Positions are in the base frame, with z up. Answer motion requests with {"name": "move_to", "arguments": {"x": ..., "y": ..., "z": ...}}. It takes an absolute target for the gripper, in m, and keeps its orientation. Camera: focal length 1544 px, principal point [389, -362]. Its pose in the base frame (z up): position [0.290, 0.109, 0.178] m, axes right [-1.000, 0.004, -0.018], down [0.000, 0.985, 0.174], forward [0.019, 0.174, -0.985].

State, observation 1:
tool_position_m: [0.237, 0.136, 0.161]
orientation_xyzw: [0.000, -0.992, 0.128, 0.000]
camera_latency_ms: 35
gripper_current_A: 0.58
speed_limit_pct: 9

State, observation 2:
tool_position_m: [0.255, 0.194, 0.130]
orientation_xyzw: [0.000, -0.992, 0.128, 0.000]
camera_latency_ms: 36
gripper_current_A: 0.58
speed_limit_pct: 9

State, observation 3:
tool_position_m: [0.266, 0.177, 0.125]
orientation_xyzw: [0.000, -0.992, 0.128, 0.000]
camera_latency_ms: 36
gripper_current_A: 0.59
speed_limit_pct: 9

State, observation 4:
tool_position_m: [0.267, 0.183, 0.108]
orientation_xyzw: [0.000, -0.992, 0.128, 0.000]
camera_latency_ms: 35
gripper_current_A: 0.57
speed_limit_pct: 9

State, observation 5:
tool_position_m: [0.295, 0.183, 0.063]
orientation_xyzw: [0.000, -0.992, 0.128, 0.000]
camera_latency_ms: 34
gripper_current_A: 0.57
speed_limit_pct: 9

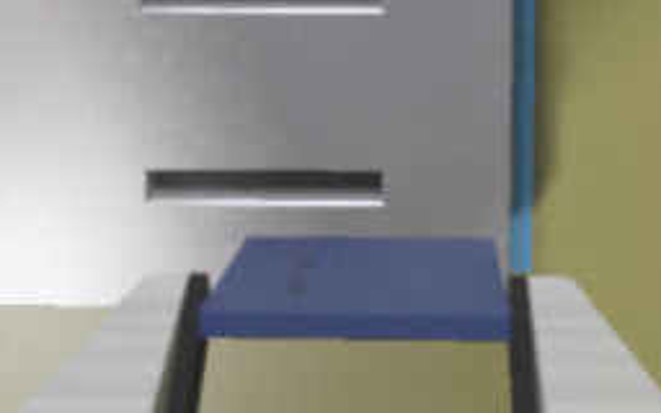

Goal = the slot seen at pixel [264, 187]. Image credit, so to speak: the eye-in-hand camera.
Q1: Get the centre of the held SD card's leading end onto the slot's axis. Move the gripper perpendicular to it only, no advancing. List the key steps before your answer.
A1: Now at [0.295, 0.183, 0.063]
Move by [0.012, 0.003, 0.000]
x: 0.295 + 0.012 = 0.307
y: 0.183 + 0.003 = 0.186
z: 0.063 + 0.000 = 0.063
Answer: {"name": "move_to", "arguments": {"x": 0.307, "y": 0.186, "z": 0.063}}
